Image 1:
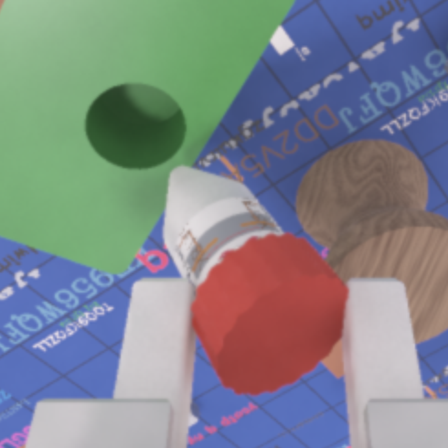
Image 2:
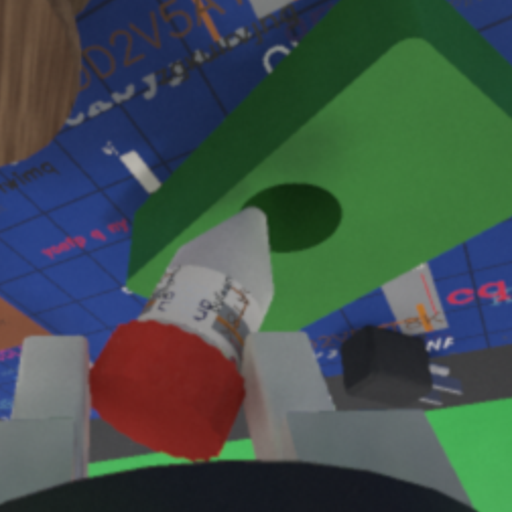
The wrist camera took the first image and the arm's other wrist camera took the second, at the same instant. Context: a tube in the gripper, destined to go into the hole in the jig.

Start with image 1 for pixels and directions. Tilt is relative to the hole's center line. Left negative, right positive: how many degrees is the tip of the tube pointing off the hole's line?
-21°
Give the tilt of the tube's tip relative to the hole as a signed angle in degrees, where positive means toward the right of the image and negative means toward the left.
-21°
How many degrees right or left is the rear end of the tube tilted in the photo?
21° right.
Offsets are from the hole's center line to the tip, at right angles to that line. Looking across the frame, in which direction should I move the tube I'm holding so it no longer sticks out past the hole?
To the left.
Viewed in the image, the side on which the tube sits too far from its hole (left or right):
Right
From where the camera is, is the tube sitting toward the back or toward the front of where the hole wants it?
back
